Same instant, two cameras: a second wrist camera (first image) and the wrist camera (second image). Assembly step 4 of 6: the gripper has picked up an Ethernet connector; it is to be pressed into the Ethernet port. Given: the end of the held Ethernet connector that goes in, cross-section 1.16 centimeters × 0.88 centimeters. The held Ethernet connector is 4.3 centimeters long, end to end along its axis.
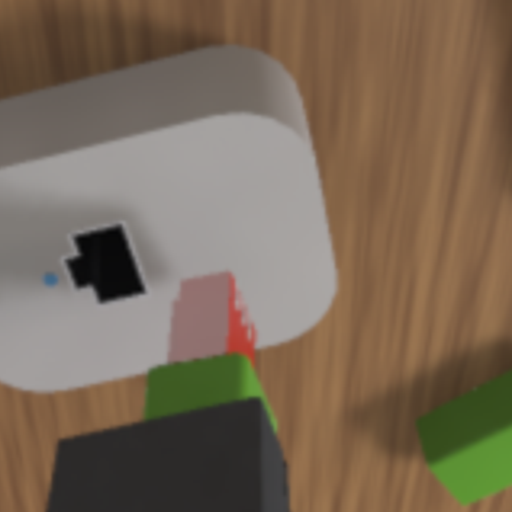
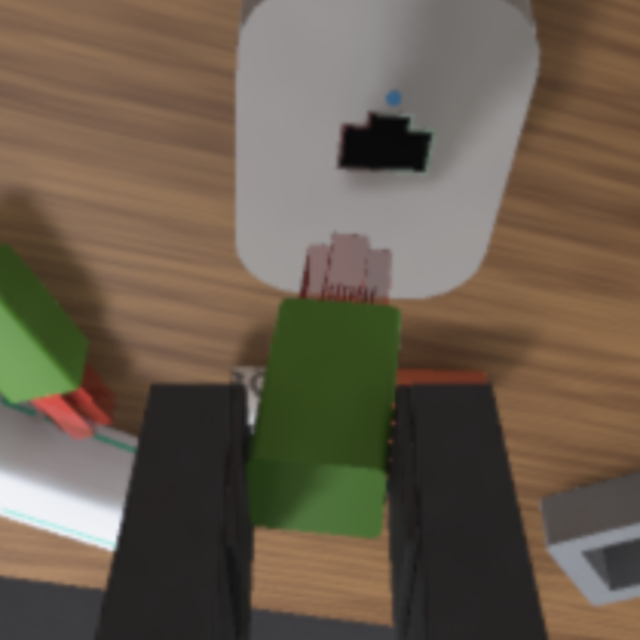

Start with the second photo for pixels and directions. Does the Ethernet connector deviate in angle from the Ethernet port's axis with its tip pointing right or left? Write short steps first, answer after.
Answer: Tip at (350, 265)
30 mm back along its center line: (327, 417)
If it were straight, that would be at (353, 441)
The difference has a component of 23.7 px left
At about 8.18 px/mm, that's 23.7 / 8.18 = 2.9 mm
Its rear end leans asin(2.9 / 30) = 6° that way, so its tip points right
Answer: Right
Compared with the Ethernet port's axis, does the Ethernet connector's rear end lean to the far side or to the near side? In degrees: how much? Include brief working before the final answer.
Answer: If it were straight, the Ethernet connector would be seen about 46° from end-on
It's seen about 38° from end-on
Its rear end leans 46 - 38 = 8° to the near side, so its tip points to the far side
Answer: Near side, 8 deg
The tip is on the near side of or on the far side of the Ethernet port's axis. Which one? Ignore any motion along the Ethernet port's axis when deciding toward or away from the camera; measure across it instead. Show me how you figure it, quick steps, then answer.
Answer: The second photo: tip at (350, 265), Ethernet port at (385, 149)
The first photo: tip at (219, 304), Ethernet port at (110, 265)
Let g be the gap along the axis, d the offset away from the second photo's camera, and s the offset to the right in the second photo
s ≈ -5.4 mm
In the second photo it looks 15.4 mm out along the axis: 0.64 g + 0.77 d + 0.02 s = 15.4
In the first photo it looks 4.8 mm out along the axis: 0.6 g - 0.34 d - 0.72 s = 4.8
Solving: g = 8.8 mm, d = 12.8 mm
Answer: Far side
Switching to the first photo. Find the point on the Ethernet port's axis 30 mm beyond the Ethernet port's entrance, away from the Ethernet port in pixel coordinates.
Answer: (110, 424)
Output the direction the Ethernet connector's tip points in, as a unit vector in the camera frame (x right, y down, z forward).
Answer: [0.04, -0.84, 0.54]
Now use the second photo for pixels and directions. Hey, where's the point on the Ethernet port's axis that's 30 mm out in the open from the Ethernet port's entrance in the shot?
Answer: (393, 317)
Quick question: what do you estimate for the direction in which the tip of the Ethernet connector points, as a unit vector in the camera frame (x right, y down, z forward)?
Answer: [0.11, -0.71, 0.70]
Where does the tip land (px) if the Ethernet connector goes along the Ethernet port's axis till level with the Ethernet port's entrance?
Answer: (349, 221)
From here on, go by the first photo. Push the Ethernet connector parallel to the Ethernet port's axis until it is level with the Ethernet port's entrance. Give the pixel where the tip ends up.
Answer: (214, 263)
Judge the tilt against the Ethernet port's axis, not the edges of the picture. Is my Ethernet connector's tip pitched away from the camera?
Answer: No.
